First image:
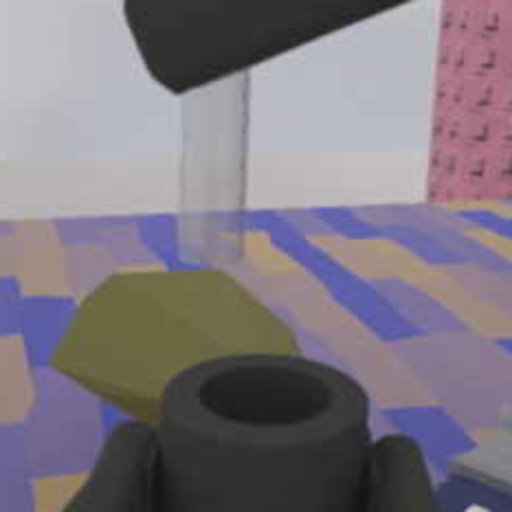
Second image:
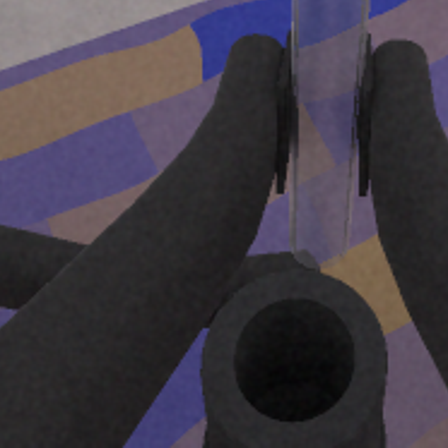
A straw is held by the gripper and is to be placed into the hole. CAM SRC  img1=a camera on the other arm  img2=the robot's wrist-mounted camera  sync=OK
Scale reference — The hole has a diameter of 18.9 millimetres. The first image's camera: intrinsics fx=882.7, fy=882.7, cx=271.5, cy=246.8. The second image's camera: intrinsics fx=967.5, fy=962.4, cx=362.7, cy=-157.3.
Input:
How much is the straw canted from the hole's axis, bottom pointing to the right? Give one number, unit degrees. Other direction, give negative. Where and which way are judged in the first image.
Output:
-1
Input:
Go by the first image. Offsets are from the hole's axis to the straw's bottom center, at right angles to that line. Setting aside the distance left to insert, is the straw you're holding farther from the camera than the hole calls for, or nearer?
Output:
Farther
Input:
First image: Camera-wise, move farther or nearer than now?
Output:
Nearer
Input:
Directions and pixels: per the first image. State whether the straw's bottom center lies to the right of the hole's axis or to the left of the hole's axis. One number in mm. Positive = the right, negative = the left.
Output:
-8
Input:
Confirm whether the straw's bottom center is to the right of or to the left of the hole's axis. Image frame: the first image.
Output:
Left
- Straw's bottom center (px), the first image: (211, 257)
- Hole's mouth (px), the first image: (265, 393)
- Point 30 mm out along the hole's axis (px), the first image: (271, 185)
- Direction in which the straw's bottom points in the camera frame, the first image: [-0.04, 0.96, 0.27]
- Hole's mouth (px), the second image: (294, 357)
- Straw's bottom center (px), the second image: (319, 240)
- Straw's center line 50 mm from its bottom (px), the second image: (330, 16)
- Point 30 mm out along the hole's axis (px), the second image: (294, 253)
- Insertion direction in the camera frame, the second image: [-0.04, 0.80, 0.60]
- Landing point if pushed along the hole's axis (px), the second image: (317, 301)
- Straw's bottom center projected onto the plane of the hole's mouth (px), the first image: (210, 377)
